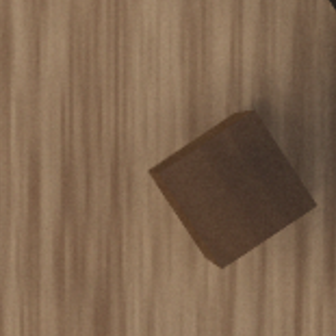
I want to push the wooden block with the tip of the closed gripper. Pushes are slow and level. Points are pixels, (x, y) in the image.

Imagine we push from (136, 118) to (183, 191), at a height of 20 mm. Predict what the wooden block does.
It slides, and turns counterclockwise by about 40° (seen from above).

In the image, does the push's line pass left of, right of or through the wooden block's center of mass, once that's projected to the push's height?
Left of it

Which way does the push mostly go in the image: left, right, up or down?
down
